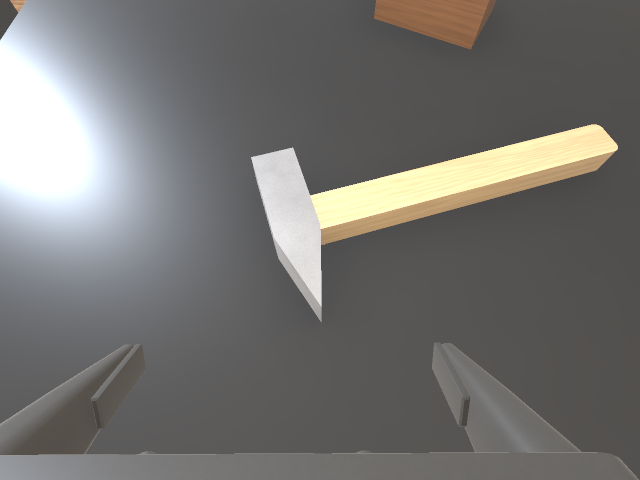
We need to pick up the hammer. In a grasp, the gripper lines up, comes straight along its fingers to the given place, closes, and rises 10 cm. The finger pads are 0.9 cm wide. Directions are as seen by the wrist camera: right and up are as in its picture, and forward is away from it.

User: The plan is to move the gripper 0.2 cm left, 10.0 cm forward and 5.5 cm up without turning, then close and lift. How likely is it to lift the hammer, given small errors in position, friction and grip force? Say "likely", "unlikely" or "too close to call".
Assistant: unlikely
